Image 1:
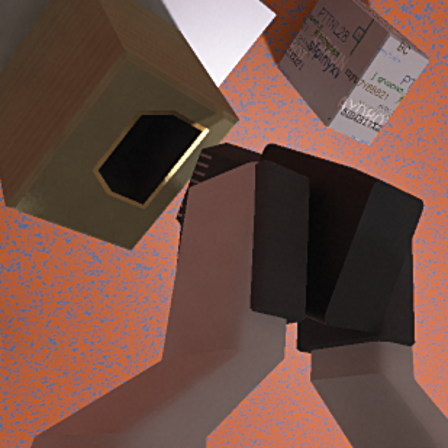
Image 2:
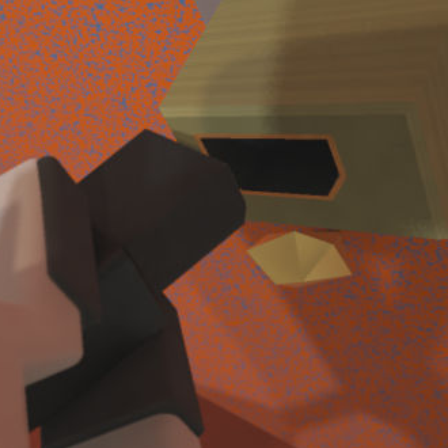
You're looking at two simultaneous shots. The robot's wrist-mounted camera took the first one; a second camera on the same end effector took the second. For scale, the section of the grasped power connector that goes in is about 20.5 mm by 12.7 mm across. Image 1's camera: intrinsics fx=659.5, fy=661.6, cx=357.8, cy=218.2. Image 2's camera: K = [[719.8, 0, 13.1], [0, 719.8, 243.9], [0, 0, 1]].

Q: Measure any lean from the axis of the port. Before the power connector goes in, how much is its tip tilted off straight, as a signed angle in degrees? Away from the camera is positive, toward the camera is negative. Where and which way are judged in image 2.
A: -12°
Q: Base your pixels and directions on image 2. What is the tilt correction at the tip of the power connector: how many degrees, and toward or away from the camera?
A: 12° away from the camera
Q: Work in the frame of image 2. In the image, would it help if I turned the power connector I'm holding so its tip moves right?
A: No
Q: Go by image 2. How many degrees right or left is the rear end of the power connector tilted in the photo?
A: 22° left.
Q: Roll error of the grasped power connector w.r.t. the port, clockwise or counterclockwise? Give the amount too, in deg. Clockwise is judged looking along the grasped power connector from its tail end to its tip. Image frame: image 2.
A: counterclockwise, 5°
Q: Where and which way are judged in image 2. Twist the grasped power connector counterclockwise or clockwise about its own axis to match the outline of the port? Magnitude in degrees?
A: clockwise, 5°
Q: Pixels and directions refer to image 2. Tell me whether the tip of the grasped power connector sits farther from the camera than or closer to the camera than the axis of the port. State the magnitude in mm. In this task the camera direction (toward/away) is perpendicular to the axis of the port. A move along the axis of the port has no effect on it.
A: closer, 6 mm
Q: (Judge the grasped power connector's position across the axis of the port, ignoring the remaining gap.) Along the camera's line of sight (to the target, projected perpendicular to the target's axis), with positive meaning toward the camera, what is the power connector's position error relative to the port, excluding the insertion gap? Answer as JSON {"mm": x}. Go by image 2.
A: {"mm": 6}
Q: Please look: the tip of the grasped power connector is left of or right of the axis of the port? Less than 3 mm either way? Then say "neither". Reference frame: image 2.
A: left
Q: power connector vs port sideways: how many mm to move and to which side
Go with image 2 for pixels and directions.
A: 9 mm, right
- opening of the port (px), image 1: [146, 156]
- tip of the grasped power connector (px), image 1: [212, 191]
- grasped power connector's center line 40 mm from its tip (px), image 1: [358, 251]
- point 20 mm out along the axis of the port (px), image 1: [174, 216]
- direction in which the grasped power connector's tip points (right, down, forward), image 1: [-0.73, -0.27, 0.63]
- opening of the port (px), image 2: [271, 166]
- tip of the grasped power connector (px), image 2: [200, 176]
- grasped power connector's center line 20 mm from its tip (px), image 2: [97, 260]
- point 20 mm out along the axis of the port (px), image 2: [222, 267]
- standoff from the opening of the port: 11 mm
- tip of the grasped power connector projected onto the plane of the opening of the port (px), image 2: [229, 122]
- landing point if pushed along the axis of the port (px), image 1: [196, 161]
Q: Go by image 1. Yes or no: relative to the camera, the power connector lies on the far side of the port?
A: Yes
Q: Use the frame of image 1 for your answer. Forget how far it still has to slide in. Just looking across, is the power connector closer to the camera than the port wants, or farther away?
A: farther away
